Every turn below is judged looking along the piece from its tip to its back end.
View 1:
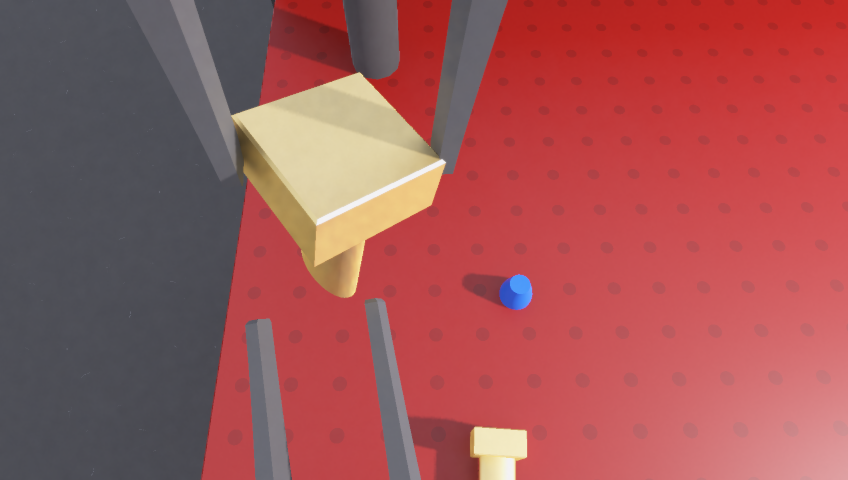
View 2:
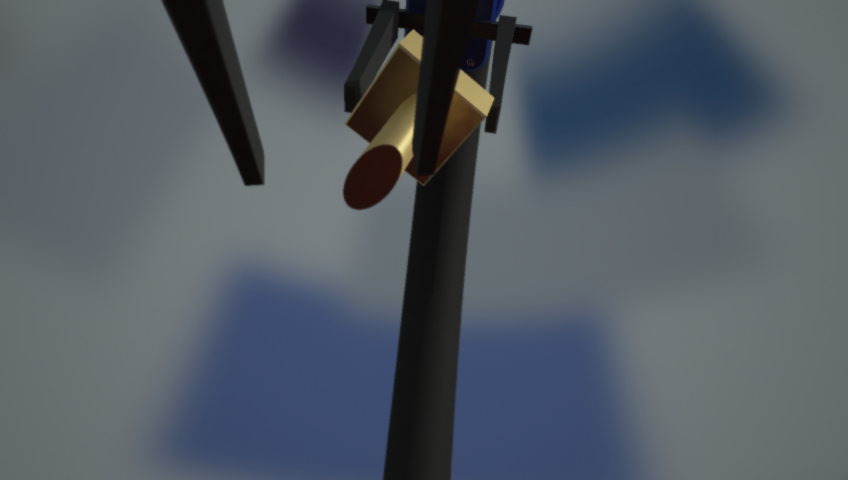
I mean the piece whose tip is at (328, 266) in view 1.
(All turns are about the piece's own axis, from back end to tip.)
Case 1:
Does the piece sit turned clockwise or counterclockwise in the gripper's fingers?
Clockwise
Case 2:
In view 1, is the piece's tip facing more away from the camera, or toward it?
Away
